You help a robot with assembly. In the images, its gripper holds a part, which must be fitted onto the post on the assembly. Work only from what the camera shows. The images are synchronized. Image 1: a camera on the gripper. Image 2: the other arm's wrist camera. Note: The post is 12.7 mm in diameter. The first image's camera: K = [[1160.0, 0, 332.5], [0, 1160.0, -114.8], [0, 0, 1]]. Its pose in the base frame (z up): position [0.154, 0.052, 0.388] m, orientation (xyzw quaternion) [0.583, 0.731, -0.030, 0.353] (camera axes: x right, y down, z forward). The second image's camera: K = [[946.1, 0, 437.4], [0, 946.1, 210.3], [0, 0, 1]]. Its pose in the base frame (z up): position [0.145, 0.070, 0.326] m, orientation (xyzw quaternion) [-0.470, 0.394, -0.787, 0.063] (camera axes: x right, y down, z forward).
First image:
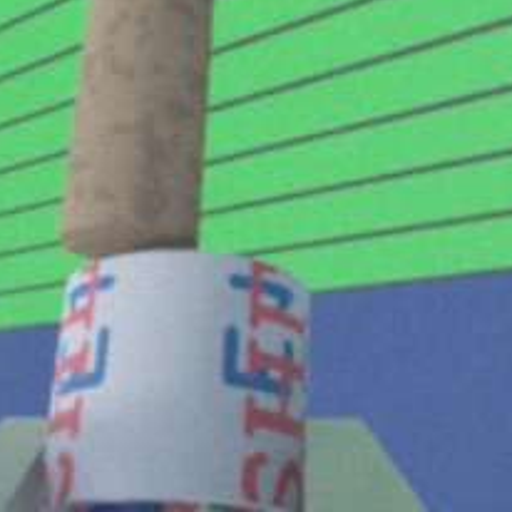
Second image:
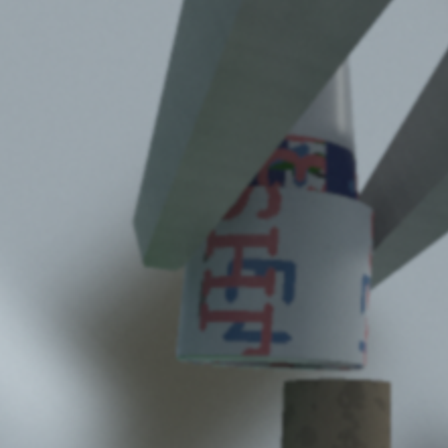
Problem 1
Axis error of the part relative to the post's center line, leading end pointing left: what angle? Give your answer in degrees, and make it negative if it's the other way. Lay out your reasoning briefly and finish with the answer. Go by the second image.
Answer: Leading end at x=272, y=364
20 mm back along its center line: x=284, y=202
If it were straight, that would be at x=279, y=203
The difference has a component of 5.1 px right
At about 8.1 px/mm, that's 5.1 / 8.1 = 0.6 mm
Its tail end leans asin(0.6 / 20) = 2° that way, so its leading end points left
So: 2
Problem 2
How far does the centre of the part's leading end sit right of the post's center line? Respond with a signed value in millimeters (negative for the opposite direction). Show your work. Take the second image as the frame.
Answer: Leading end at x=272, y=364, post at x=337, y=382
Gap along the axis ≈ 2.2 mm
Pushed straight on, it lands at x=271, y=383
Its miss has a component of 66.5 px left
Scale that way ≈ 8.5 px/mm
Offset = 66.5 / 8.5 = 7.8 mm
So: -7.8
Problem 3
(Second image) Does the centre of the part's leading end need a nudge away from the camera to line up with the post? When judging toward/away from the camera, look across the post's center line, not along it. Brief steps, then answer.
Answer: The second image: leading end at x=272, y=364, post at x=337, y=382
The first image: leading end at x=189, y=288, post at x=128, y=244
Let g be the gap along the axis, d the offset away from the second image's camera, and s the offset to the right in the second image
s ≈ -7.8 mm
In the second image it looks 2.1 mm out along the axis: 1.0 g - 0.07 d = 2.1
In the first image it looks 6.0 mm across the axis (right is positive): -0.42 d - 0.91 s = 6.0
Solving: g = 2.3 mm, d = 2.6 mm
So: no
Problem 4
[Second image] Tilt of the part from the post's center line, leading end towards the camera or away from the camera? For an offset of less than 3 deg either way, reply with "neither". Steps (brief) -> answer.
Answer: Leading end at x=272, y=364
20 mm back along its center line: x=284, y=202
If it were straight, that would be at x=279, y=203
The difference has a component of 1.5 px towards the camera
At about 2.06 px/mm, that's 1.5 / 2.06 = 0.7 mm
Its tail end leans asin(0.7 / 20) = 2° that way, so its leading end points away from the camera
So: neither
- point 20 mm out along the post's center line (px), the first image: x=105, y=492
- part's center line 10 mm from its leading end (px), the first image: x=181, y=402
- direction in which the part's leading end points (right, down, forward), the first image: [0.00, -0.81, 0.59]
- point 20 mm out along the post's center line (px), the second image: x=342, y=218
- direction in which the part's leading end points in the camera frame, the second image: [-0.04, 0.97, -0.22]
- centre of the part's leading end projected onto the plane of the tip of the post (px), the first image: x=191, y=264
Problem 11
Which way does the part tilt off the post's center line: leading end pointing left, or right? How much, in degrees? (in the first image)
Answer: 1 deg right
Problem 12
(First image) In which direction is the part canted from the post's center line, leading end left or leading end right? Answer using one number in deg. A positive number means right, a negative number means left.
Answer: 1
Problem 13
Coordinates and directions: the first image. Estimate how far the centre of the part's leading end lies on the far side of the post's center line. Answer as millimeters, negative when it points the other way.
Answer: 5.7
